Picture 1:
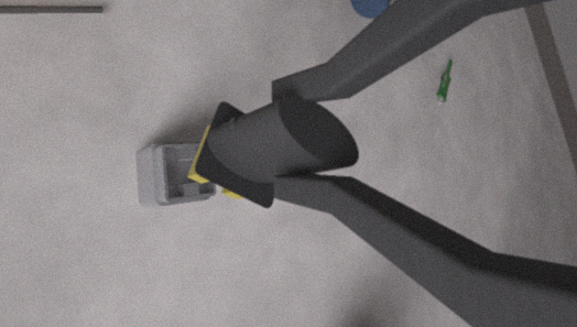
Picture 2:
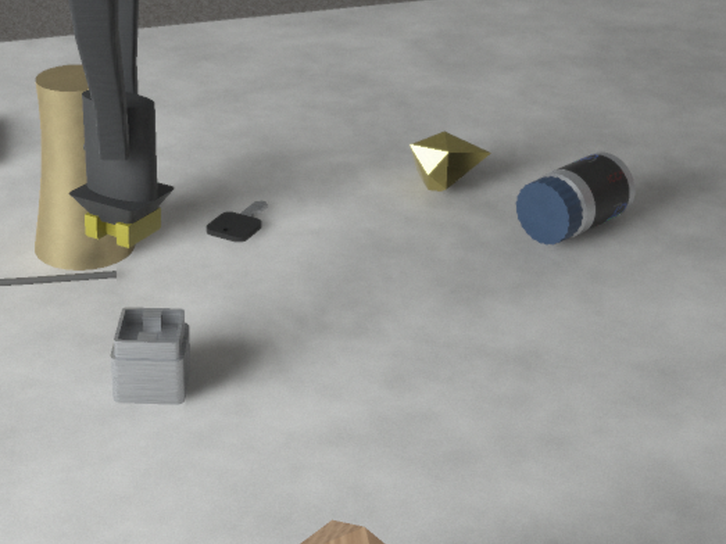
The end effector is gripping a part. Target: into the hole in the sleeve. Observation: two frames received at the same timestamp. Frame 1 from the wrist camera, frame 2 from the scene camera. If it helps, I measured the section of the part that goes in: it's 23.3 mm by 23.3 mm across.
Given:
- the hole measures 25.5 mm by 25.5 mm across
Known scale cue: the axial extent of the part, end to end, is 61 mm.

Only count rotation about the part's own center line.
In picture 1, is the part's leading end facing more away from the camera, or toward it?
away
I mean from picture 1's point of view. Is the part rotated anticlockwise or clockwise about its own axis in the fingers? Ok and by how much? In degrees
clockwise, 29 deg
